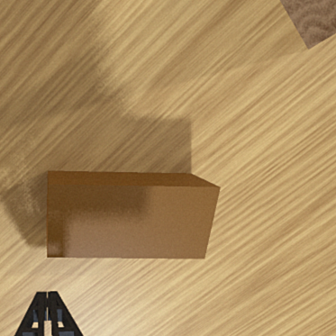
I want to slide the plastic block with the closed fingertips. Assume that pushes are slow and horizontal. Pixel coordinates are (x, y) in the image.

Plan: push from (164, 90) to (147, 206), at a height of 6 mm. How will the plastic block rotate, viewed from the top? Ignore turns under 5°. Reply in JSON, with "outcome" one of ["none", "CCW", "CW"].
{"outcome": "CW"}
